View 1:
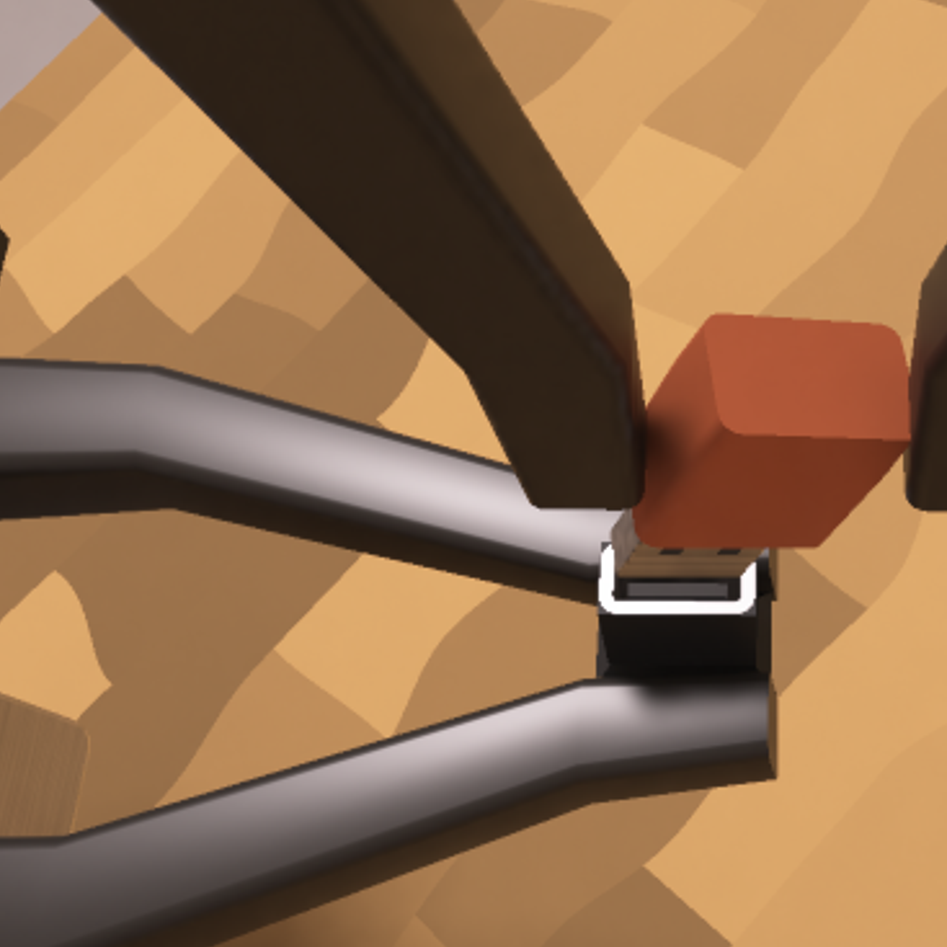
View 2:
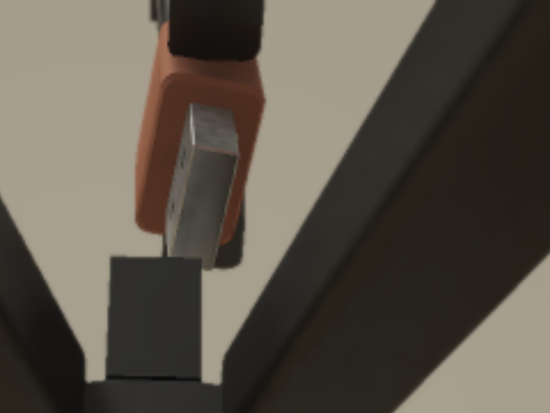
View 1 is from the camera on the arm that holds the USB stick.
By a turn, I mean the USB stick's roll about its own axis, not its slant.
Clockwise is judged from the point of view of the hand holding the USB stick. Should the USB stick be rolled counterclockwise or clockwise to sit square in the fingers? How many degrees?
Clockwise, 10°

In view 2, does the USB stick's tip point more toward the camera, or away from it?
Toward

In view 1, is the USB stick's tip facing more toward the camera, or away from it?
Away
